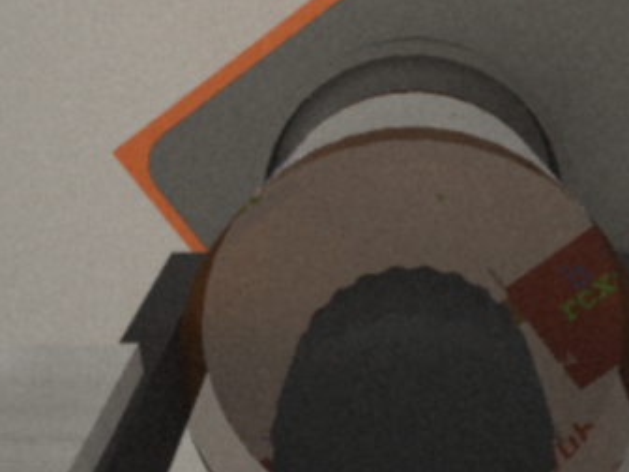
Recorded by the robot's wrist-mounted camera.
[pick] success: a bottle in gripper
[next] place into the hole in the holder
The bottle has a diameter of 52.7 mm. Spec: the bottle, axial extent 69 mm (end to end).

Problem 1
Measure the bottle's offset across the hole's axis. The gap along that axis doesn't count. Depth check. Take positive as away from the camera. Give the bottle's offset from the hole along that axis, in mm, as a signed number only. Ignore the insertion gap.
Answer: +1.4
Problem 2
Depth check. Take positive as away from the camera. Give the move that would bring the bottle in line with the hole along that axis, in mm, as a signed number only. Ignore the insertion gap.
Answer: -1.4
